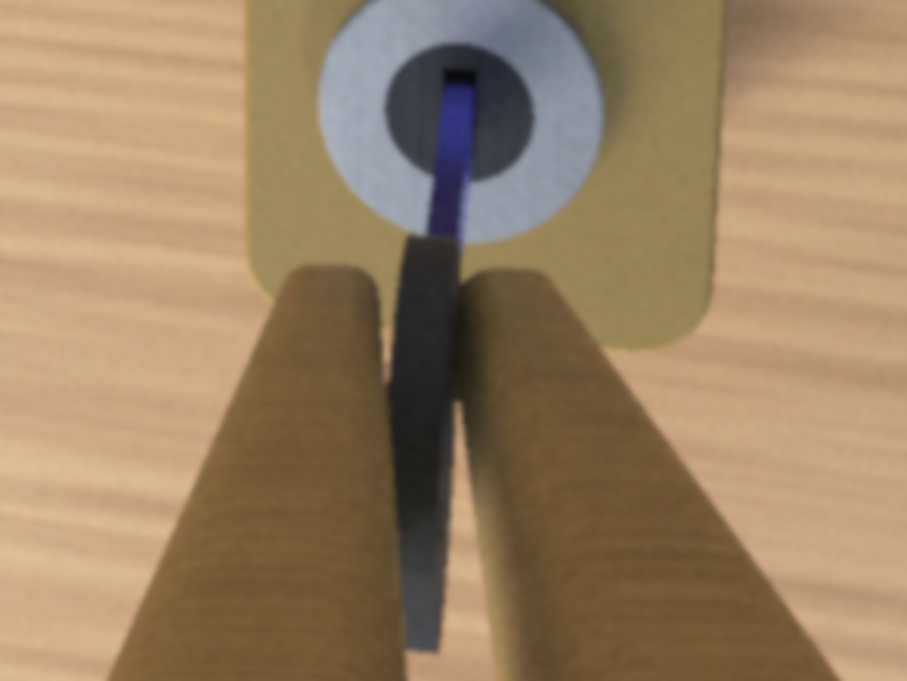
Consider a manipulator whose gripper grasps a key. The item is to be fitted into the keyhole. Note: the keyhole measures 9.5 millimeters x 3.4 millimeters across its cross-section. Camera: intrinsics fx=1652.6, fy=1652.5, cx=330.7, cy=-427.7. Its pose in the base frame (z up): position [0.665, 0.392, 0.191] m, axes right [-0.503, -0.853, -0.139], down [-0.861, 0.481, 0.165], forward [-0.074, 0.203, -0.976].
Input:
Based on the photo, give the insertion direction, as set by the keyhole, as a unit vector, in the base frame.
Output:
[0.00, 0.00, -1.00]

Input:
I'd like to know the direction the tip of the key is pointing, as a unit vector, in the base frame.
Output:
[0.01, 0.00, -1.00]
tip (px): (460, 113)
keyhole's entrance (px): (459, 113)
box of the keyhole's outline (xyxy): [440, 66, 477, 159]
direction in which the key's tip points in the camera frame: [0.13, -0.17, 0.98]
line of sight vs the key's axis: 28 deg
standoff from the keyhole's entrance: 0.2 mm
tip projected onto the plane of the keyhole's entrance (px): (460, 112)
